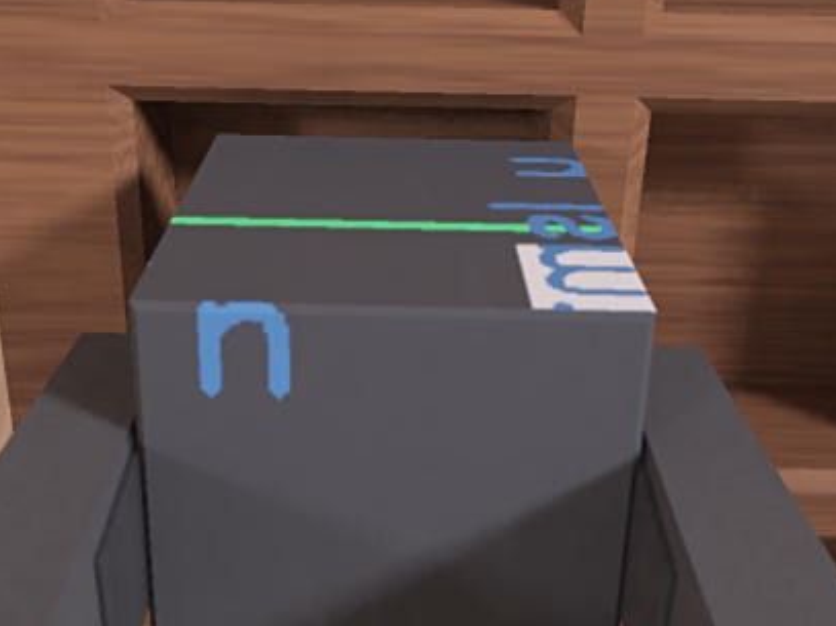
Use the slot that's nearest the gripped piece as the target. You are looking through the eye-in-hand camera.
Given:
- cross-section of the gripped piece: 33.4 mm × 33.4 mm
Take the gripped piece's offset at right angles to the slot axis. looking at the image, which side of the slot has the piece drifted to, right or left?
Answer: right
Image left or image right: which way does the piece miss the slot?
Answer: Image right
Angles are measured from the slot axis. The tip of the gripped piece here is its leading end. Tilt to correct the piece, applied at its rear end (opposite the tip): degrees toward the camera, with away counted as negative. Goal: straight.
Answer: -3.7°
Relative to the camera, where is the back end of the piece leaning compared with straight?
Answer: Toward the camera
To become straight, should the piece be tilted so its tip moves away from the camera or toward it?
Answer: It should be tilted so its tip moves toward the camera.
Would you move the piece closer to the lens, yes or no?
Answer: No
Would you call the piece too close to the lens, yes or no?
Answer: Yes
